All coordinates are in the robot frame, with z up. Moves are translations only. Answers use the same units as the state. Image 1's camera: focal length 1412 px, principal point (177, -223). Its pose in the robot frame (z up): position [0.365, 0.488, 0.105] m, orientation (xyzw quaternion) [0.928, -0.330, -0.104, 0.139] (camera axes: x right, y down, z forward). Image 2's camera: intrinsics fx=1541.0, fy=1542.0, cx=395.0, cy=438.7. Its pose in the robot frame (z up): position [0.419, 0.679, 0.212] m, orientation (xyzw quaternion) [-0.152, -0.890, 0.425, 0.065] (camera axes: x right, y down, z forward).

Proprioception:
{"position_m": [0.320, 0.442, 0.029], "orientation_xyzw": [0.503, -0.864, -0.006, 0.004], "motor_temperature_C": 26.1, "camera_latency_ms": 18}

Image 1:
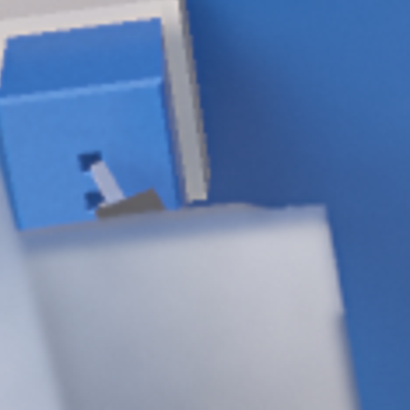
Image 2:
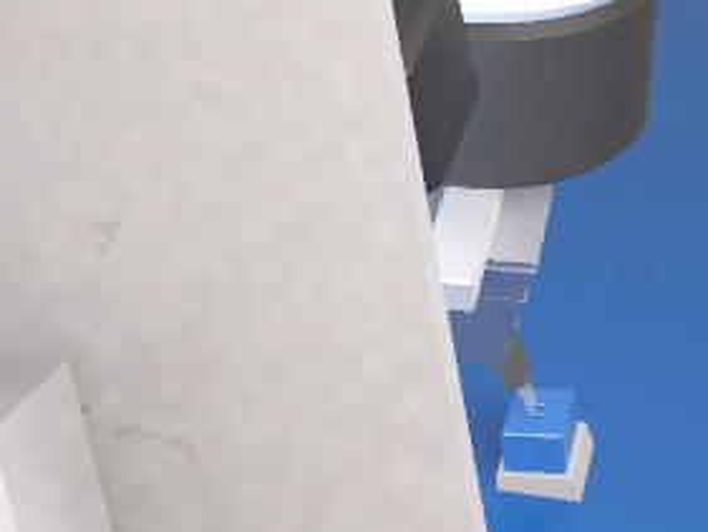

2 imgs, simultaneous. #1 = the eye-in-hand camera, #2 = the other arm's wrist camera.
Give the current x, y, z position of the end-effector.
[0.320, 0.442, 0.029]
